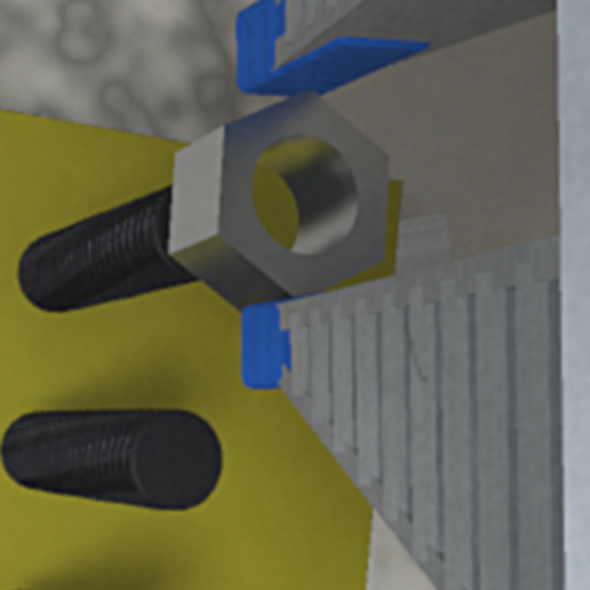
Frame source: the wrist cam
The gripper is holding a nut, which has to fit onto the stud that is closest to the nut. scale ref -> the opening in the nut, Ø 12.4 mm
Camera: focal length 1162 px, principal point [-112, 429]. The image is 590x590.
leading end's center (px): [249, 217]
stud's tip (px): [200, 228]
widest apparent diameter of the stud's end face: 102 px
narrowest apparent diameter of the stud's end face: 90 px
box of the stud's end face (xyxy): [154, 177, 245, 278]
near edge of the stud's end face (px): [157, 241]
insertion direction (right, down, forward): [-0.25, -0.01, 0.97]
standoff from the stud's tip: 5.0 mm
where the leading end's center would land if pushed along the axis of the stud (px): [225, 224]
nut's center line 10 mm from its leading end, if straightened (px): [304, 200]
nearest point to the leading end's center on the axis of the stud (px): [224, 220]

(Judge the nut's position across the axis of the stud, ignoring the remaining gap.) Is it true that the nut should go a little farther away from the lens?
No

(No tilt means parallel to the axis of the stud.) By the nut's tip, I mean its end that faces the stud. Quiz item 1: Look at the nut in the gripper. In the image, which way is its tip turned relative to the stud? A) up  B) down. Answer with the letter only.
B

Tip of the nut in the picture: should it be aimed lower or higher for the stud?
higher

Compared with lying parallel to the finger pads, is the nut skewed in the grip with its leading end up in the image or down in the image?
down
